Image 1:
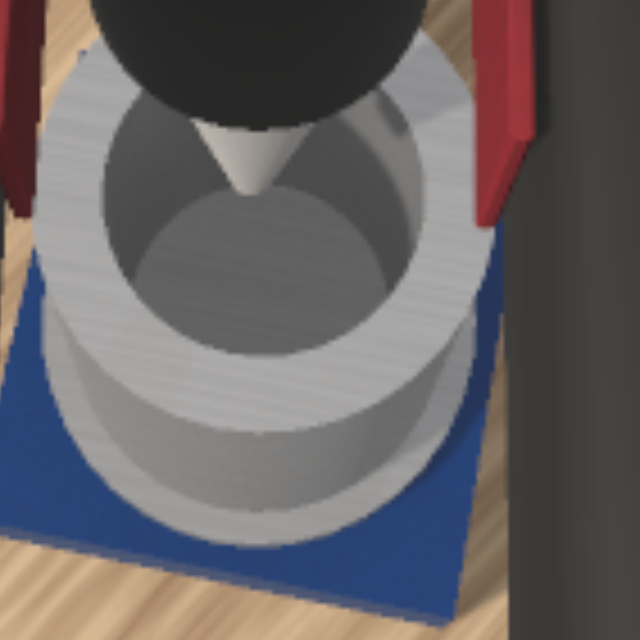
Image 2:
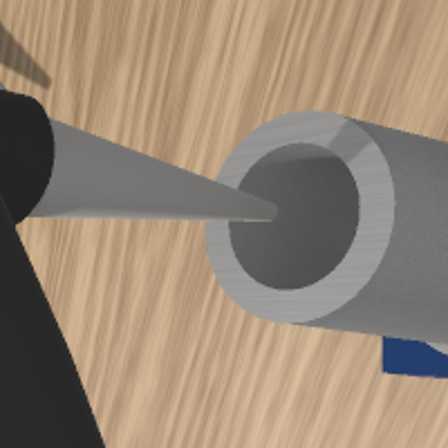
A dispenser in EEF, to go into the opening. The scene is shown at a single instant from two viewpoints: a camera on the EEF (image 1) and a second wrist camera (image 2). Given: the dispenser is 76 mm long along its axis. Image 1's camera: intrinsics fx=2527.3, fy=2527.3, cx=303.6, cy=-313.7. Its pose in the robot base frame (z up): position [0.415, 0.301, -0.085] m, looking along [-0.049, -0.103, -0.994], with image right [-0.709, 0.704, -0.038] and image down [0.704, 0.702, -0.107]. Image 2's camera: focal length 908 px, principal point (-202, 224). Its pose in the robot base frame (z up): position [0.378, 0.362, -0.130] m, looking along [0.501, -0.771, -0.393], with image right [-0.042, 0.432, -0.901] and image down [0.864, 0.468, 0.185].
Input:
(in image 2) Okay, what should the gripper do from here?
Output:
It's lined up and straight, so slide it straight in.

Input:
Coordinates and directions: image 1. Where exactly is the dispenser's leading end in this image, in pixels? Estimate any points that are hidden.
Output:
(251, 175)

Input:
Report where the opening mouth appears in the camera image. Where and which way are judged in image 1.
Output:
(263, 192)

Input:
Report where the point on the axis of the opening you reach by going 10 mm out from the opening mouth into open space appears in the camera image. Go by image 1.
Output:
(265, 146)

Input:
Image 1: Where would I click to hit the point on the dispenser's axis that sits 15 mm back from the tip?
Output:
(253, 101)

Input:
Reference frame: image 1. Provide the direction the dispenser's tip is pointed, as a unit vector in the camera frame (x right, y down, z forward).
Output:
[-0.03, 0.41, 0.91]

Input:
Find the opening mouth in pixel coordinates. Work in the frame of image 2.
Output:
(289, 216)

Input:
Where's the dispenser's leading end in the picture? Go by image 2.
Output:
(269, 212)

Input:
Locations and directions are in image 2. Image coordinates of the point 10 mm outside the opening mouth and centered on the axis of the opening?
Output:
(226, 204)

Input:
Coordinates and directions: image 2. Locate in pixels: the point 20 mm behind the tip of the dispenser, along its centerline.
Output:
(137, 186)

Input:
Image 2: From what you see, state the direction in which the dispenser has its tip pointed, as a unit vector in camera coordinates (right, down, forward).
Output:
[0.92, 0.14, 0.37]

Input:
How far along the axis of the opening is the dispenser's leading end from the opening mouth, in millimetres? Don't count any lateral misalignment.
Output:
2.3 mm

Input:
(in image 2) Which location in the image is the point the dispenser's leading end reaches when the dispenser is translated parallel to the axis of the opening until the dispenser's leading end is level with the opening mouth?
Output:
(283, 214)

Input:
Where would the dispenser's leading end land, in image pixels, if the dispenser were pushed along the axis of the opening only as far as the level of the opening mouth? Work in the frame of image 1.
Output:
(251, 185)
